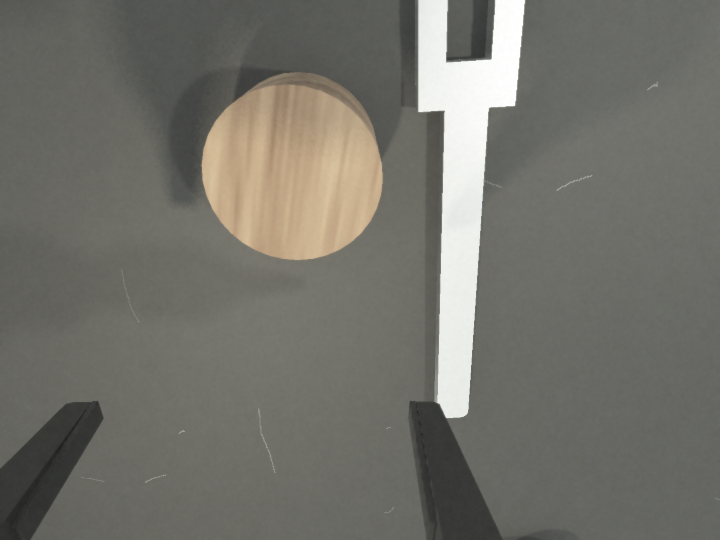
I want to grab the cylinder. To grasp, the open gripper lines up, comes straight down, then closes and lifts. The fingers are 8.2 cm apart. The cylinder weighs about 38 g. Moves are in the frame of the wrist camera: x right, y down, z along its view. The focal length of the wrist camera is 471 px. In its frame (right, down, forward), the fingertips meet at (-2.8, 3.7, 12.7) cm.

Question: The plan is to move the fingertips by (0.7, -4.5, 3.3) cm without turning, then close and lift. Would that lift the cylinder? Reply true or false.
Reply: false

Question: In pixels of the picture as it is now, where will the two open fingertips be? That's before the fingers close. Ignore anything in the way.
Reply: (175, 247) and (418, 249)

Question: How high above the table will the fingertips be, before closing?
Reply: 1.8 cm

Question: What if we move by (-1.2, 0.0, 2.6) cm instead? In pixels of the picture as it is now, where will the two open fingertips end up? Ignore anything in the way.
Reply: (108, 385) and (362, 385)

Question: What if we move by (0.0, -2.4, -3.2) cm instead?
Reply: (12, 336) and (425, 338)

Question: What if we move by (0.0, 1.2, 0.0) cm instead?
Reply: (101, 453) and (408, 452)

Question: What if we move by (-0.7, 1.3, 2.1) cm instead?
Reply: (115, 430) and (379, 429)

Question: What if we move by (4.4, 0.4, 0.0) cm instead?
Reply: (266, 424) and (570, 424)

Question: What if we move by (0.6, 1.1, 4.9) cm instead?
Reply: (191, 399) and (411, 399)

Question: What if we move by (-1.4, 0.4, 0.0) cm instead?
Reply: (48, 424) and (356, 423)
